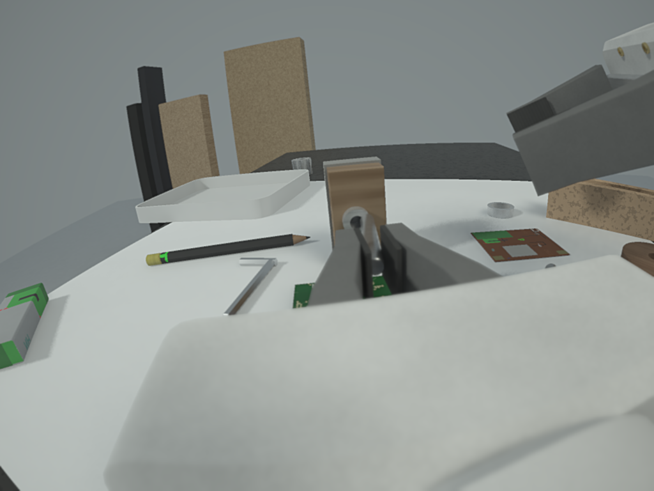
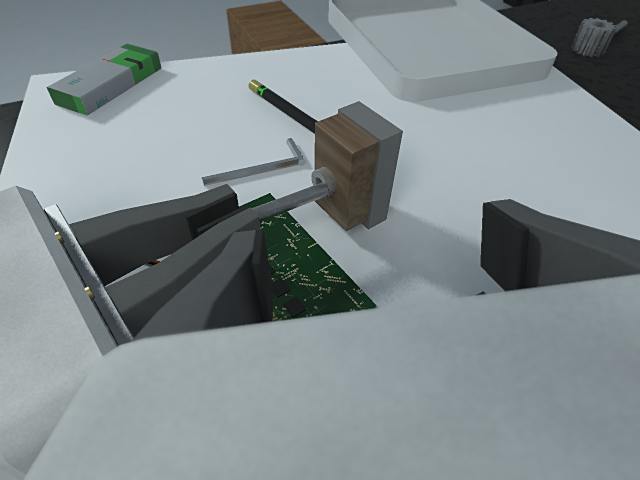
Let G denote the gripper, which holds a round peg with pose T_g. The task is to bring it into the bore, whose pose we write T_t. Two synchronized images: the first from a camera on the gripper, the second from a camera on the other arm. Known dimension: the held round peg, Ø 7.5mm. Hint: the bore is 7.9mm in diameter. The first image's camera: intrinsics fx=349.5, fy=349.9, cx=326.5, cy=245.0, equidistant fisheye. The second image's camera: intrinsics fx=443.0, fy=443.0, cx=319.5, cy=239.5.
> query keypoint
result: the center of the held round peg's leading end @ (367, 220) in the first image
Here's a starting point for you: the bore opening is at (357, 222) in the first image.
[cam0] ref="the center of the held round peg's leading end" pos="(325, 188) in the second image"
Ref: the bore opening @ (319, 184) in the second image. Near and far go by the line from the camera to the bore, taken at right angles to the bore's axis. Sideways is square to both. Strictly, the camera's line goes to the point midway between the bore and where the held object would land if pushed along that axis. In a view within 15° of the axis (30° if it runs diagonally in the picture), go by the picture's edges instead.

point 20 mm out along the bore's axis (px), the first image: (362, 235)
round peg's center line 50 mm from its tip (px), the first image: (373, 258)
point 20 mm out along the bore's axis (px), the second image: (287, 199)
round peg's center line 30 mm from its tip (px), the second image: (273, 208)
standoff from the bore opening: 0 mm
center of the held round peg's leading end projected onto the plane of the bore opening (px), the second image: (325, 188)
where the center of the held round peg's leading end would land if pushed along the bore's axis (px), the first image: (366, 220)

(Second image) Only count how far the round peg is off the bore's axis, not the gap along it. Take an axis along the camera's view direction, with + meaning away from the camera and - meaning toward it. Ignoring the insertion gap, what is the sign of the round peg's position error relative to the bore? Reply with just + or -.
-

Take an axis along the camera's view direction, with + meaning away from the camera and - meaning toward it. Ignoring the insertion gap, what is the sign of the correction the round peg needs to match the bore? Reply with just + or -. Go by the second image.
+

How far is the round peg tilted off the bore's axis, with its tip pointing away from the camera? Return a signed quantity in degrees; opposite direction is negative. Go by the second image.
-4

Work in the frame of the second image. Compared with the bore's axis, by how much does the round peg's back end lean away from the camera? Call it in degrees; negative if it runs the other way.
4

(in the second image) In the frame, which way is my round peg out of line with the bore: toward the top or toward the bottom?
bottom

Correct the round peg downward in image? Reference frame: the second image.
No

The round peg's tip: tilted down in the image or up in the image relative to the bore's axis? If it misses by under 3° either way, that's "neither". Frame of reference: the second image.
down

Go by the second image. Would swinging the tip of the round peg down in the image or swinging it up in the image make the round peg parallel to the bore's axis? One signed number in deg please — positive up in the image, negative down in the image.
4

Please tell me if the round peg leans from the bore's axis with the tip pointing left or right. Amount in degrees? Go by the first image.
right, 5°

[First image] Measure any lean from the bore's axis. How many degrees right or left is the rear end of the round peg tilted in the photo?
5° left.
